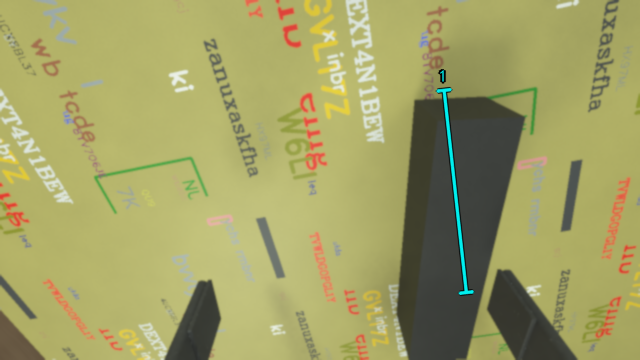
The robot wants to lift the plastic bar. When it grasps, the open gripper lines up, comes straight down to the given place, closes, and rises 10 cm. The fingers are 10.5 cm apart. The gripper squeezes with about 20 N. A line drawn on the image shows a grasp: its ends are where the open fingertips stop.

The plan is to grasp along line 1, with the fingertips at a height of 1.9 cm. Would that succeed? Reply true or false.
false
